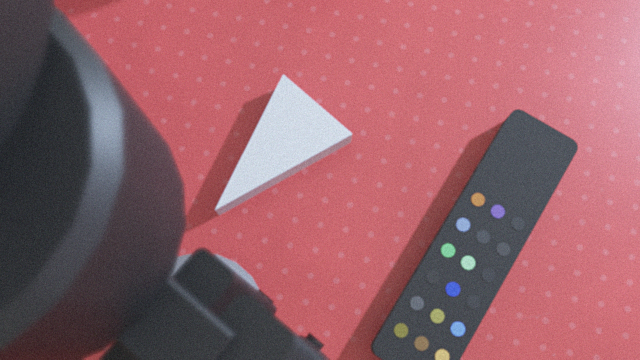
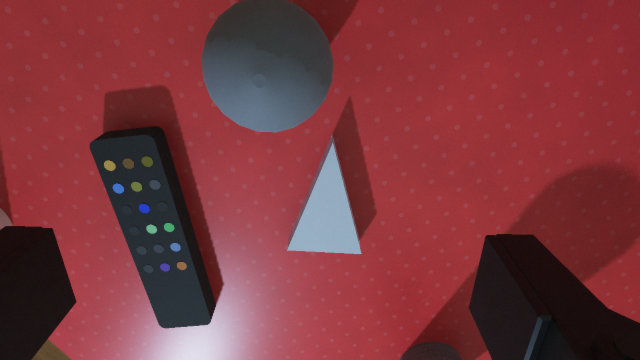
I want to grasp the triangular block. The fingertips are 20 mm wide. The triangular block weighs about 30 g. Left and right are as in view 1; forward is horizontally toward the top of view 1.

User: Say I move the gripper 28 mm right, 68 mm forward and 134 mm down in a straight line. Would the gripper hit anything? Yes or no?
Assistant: No
